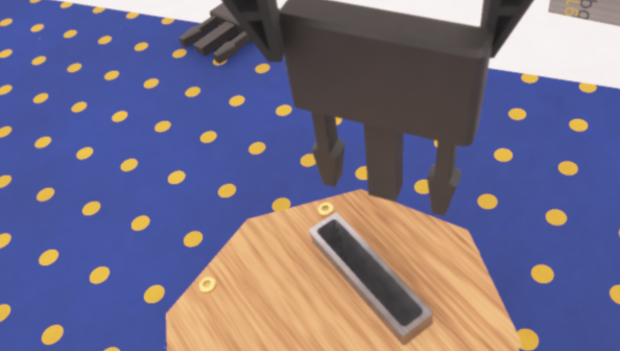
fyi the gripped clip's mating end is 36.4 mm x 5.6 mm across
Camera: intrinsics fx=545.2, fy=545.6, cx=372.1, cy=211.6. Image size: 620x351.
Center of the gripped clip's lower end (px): [385, 191]
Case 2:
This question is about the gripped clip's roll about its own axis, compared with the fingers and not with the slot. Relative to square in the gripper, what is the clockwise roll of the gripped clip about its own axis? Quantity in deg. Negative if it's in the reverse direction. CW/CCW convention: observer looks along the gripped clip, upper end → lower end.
19
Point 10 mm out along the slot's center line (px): [362, 245]
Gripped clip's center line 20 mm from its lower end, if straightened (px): [378, 134]
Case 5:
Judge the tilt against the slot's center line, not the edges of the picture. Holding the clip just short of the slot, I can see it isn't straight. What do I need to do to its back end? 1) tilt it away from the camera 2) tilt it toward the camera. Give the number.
1
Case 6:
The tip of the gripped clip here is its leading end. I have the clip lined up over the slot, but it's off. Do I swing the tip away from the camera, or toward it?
Toward the camera.
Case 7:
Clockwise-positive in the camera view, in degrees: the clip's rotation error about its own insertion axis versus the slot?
-33°
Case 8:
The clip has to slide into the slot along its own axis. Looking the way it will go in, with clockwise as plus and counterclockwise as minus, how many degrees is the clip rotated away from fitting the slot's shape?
-33°
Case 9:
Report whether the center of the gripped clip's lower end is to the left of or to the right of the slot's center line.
Right
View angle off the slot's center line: 33°
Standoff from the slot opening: 10.3 mm
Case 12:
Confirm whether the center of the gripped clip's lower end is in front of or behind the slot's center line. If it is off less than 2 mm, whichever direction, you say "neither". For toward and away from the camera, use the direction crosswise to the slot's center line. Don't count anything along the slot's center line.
Behind
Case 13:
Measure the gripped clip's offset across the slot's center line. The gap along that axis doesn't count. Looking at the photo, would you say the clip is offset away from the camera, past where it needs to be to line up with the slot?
Yes
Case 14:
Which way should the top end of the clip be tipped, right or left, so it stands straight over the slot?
It should be tipped left.
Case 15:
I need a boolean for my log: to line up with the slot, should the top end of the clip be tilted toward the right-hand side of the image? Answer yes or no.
no
